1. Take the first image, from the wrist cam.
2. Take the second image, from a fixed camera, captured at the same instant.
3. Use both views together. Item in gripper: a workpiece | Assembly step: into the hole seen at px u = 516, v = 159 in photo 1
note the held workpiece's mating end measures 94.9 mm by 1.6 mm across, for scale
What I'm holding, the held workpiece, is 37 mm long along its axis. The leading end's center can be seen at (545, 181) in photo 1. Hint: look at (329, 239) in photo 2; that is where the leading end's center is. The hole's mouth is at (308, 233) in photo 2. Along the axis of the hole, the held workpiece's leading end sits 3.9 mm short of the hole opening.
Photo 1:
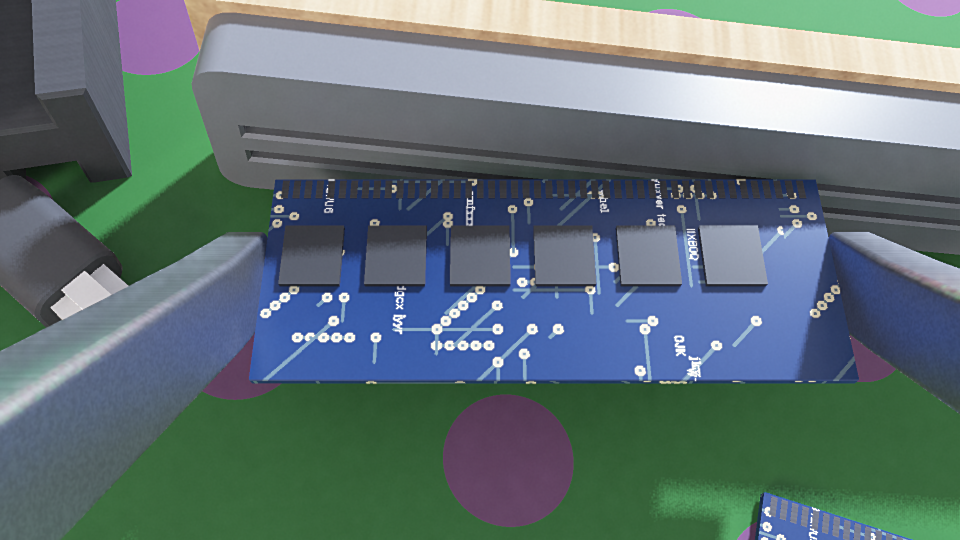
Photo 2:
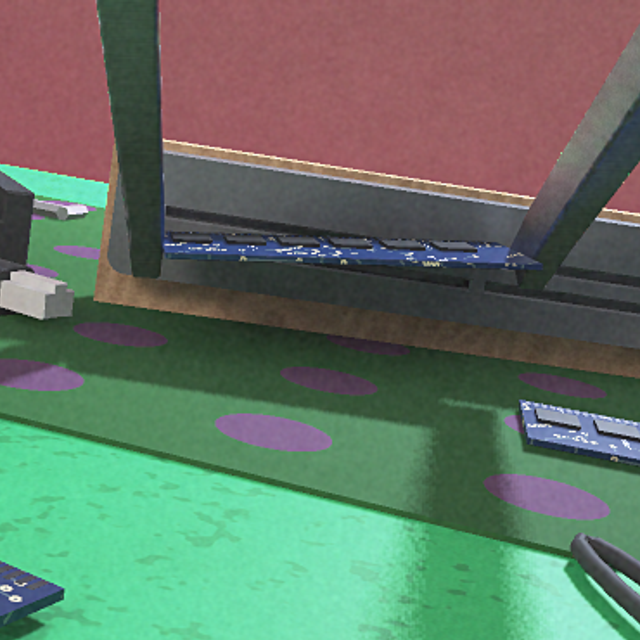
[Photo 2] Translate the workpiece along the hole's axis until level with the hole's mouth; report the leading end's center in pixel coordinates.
(327, 237)
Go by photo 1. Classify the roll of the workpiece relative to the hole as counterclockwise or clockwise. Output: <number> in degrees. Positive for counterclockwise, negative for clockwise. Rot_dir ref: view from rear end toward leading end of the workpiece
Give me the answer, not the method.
6
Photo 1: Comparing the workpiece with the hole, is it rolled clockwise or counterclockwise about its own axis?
Counterclockwise
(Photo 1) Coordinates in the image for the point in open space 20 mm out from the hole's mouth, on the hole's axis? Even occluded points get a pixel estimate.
(513, 259)
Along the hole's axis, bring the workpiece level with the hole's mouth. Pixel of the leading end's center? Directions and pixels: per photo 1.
(545, 162)
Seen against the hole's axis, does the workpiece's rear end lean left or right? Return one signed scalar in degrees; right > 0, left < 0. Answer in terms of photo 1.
3
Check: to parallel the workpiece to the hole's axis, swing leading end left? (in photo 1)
No
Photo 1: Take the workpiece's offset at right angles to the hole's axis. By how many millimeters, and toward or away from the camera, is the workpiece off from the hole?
1.0 mm away from the camera.
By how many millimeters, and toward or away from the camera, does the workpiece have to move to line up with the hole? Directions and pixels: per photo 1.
1.0 mm toward the camera.
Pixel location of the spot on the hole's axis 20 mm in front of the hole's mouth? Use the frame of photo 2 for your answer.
(318, 244)
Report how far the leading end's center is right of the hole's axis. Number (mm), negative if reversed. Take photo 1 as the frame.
5.1
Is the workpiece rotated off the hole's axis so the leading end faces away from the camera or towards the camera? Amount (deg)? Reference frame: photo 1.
0°
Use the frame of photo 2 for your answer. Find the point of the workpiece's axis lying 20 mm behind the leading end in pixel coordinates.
(343, 250)
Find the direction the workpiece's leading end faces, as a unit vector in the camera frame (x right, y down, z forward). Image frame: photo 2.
[-0.11, -0.28, 0.95]
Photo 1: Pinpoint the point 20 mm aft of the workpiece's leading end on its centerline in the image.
(549, 283)
